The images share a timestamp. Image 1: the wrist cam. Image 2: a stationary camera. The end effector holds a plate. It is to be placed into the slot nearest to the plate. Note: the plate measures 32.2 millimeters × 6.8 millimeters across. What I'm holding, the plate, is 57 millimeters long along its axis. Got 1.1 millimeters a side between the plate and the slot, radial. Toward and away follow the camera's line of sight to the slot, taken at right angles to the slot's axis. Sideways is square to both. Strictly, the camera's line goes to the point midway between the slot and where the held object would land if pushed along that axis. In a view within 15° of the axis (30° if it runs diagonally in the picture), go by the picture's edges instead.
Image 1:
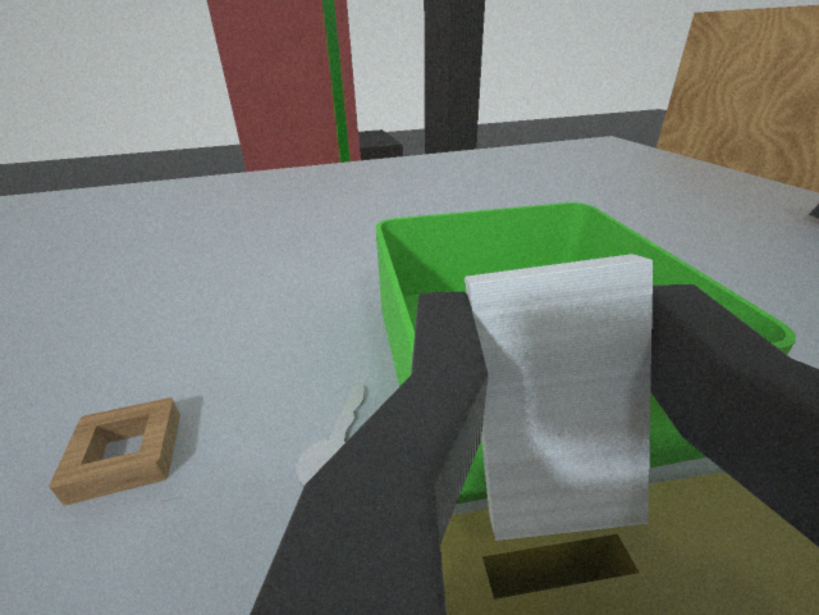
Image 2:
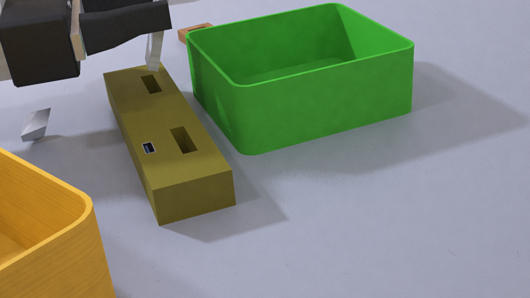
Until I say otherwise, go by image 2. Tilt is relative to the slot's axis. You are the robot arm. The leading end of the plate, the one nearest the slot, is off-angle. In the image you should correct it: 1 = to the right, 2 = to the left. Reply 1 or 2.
1
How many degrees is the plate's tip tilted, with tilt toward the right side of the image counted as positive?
-17°
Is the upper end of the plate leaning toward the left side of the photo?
No
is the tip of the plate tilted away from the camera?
no
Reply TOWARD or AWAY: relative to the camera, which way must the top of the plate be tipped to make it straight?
TOWARD
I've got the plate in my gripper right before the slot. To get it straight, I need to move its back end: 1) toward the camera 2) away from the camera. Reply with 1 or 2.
1
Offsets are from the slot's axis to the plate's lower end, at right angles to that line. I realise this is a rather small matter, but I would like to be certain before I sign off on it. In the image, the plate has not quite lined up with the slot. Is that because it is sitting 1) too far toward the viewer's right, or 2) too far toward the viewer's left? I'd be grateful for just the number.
1
